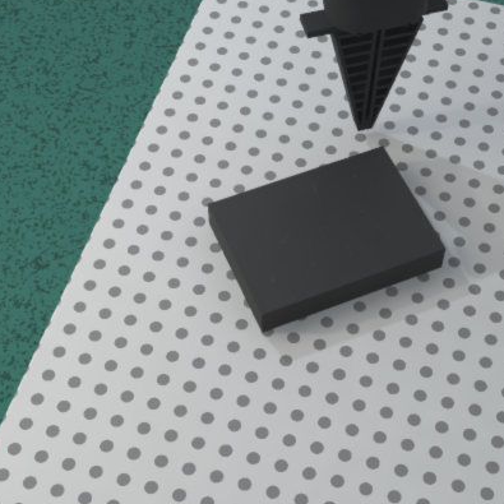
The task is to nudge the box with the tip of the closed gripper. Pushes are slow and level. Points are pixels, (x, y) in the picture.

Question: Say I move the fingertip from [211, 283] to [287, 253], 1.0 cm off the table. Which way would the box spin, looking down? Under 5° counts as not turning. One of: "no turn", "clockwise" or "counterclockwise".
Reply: no turn
